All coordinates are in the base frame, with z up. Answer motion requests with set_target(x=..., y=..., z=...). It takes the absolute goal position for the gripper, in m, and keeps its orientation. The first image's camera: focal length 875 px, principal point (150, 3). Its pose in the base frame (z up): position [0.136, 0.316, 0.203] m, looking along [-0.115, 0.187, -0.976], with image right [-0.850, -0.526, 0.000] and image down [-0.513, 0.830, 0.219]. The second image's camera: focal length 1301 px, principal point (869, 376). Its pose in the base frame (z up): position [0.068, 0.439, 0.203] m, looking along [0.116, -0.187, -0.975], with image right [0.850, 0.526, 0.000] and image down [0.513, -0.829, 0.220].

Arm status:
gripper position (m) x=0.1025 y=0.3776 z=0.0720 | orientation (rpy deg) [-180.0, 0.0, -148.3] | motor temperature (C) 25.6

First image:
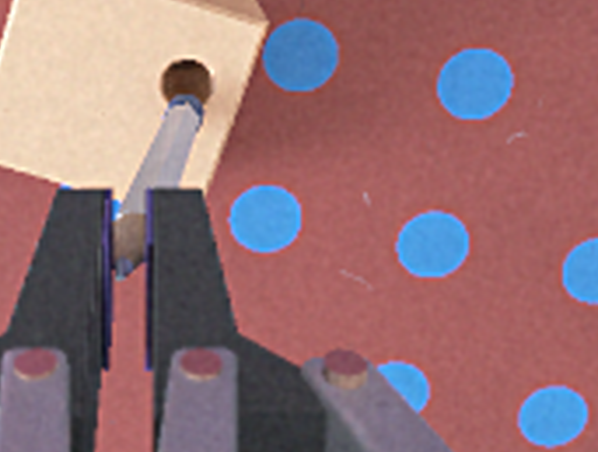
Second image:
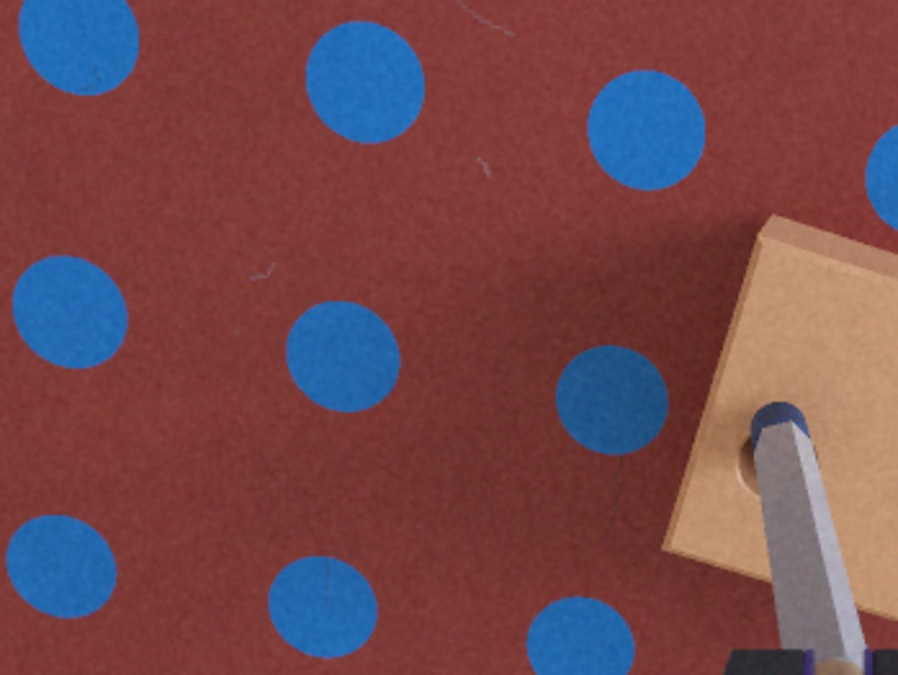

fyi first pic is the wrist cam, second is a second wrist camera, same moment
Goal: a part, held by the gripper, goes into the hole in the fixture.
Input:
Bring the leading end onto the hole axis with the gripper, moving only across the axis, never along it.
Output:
set_target(x=0.1060, y=0.3711, z=0.0720)
